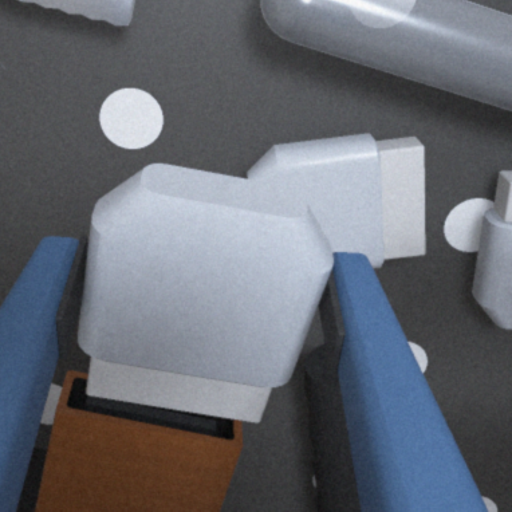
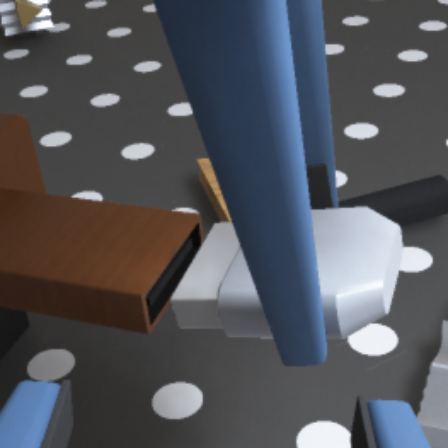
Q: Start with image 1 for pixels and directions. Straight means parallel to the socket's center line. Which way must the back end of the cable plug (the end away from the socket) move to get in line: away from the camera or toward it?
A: Away from the camera

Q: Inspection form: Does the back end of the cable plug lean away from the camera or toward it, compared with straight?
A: The back end leans 10.0° toward the camera.

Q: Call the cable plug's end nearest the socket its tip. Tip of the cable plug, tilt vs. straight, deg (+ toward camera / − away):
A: -10.0°

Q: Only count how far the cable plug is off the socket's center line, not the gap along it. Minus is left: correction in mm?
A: -2.5 mm

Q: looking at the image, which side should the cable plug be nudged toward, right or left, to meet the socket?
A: left

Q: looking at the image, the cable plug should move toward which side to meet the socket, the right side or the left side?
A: the left side

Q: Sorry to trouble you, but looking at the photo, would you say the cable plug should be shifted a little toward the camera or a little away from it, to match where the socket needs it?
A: away

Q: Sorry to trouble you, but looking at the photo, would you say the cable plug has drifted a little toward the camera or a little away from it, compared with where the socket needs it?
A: toward

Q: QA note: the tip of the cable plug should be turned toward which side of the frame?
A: Left

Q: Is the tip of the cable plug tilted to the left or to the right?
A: The tip is tilted to the right.
